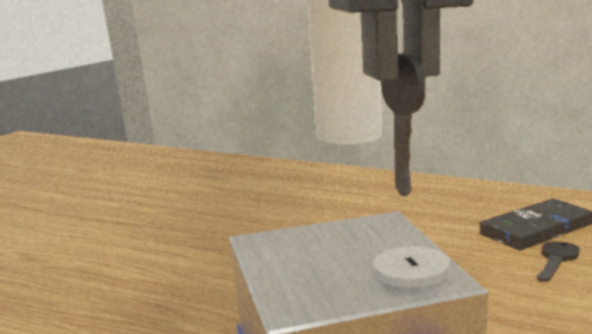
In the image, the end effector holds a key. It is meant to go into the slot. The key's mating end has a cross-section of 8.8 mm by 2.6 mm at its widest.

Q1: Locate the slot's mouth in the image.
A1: (411, 261)
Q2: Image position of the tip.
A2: (404, 195)
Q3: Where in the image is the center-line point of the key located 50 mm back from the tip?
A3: (402, 71)
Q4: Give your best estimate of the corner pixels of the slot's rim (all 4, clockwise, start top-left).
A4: (403, 258), (410, 256), (419, 265), (412, 266)
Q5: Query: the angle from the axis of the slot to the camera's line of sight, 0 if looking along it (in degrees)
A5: 65°
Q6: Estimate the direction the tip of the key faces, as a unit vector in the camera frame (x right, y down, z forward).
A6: [0.02, 0.91, 0.41]
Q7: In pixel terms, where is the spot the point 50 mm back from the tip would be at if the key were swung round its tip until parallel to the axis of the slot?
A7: (402, 71)
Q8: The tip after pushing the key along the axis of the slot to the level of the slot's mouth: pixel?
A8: (405, 253)
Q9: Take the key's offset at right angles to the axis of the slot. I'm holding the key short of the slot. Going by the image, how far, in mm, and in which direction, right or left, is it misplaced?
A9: 2.7 mm, left
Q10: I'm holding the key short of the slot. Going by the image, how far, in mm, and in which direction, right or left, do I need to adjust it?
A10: 2.7 mm, right
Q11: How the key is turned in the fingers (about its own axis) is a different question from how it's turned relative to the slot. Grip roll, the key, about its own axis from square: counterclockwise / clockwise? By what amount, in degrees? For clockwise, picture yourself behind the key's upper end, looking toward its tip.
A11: Hard to tell from this view: probably between 7° clockwise and 25° counterclockwise. I'd look again from closer, or from another side.
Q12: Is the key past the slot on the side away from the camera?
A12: Yes
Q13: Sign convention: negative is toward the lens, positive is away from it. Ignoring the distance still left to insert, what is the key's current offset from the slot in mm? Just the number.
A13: 8.5
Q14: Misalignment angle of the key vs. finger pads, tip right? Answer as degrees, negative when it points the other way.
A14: 0
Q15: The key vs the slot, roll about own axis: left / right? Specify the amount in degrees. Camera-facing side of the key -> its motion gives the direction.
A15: Can't tell exactly from this view: probably between 4° right and 35° right. A closer look or another angle would help.
